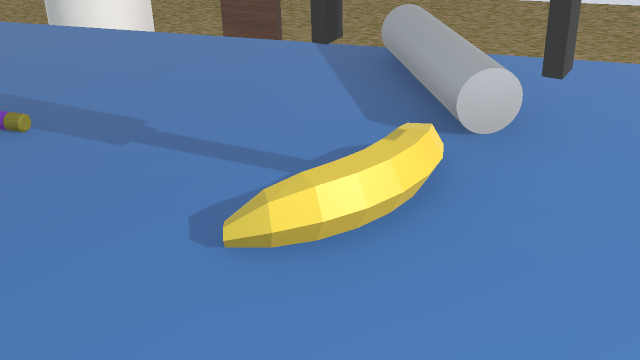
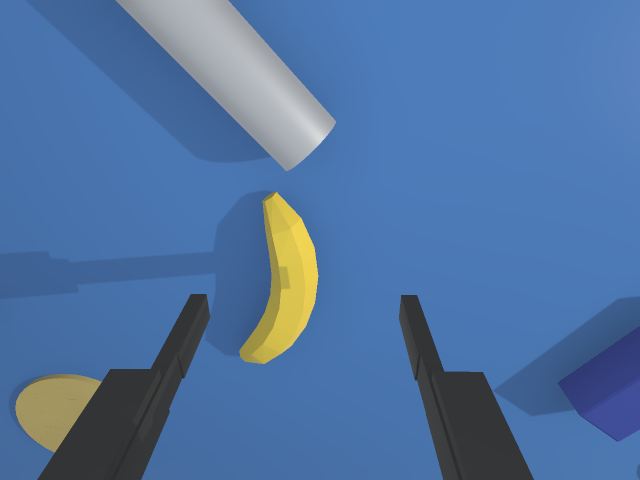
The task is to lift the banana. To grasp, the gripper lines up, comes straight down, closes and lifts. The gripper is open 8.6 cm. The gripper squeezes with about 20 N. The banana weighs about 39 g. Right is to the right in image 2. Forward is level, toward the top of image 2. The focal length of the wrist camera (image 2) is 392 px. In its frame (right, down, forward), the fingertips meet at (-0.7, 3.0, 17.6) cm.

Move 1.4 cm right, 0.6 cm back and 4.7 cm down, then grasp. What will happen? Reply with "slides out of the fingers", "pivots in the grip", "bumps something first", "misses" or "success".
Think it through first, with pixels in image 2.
Open fingertips: (257, 264) and (410, 265)
Their height above the table: 0.8 cm
Way in: clear.
The fingers overlap it by 1.4 cm from their tips.
Width at the pads: 2.8 cm
Once gripped, the pads press on it about 10° from head-on.
Weight: about 39 g
Center of mass: (283, 296), 1.8 cm horizontally from the middle of where it's gripped
The pads can hold that.
Answer: success

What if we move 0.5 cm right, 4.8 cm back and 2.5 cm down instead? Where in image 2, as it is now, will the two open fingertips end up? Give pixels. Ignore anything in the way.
(240, 349) and (393, 350)

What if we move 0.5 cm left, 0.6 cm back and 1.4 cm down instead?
(208, 297) and (383, 298)
